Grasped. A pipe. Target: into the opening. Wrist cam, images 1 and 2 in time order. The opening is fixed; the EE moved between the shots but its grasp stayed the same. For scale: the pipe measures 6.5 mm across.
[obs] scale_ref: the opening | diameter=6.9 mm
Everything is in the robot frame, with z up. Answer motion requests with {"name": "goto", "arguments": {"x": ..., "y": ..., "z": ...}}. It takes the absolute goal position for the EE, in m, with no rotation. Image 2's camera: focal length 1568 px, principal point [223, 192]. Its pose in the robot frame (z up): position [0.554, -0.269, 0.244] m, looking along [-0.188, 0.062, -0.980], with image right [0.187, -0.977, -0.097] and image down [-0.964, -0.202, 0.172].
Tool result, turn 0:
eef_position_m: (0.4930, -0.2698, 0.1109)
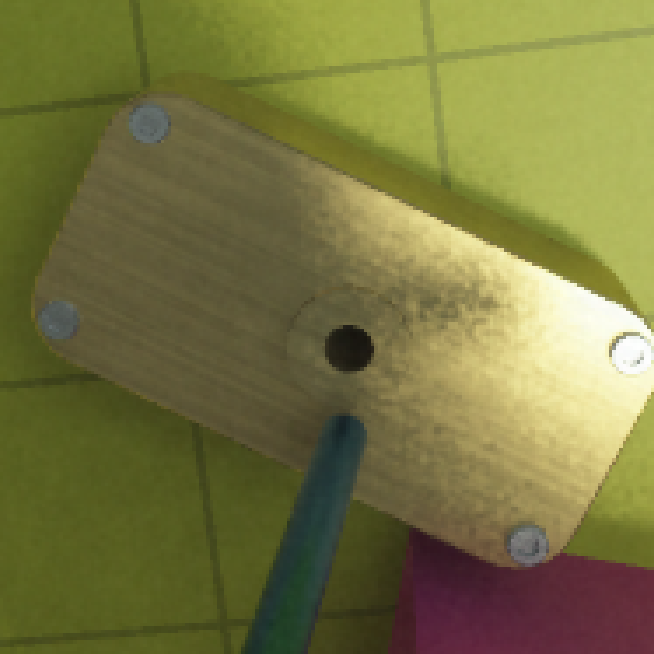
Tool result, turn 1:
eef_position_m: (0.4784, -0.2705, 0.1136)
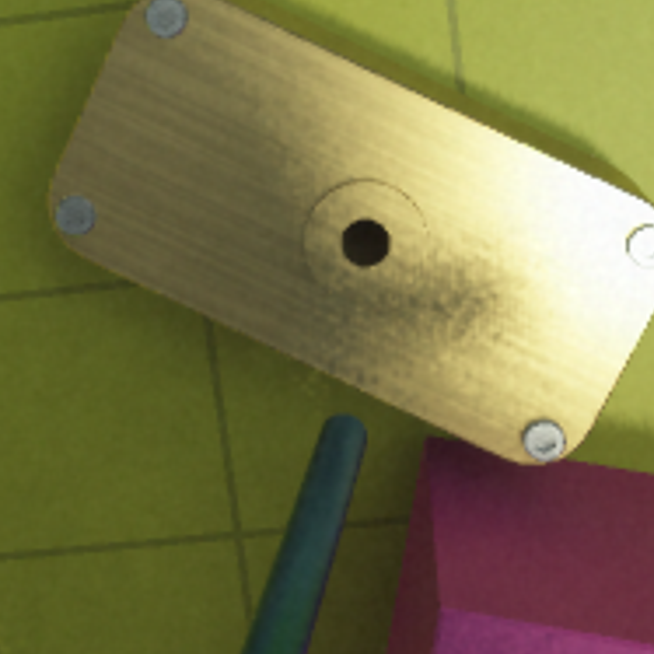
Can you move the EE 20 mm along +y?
{"name": "goto", "arguments": {"x": 0.4784, "y": -0.2505, "z": 0.1136}}
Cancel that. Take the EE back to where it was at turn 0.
{"name": "goto", "arguments": {"x": 0.4930, "y": -0.2698, "z": 0.1109}}
